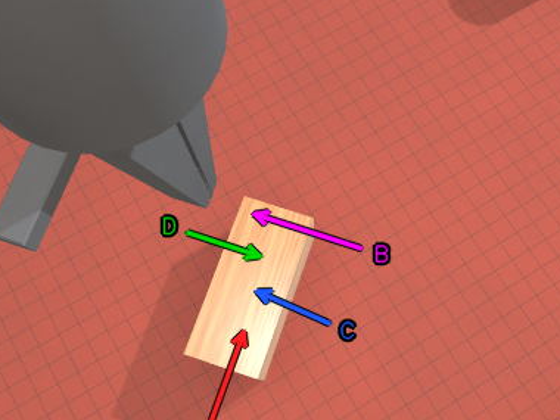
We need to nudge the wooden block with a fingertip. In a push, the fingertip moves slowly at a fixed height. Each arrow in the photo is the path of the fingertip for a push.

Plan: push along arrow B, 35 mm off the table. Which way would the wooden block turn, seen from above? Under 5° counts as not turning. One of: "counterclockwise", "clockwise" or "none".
counterclockwise
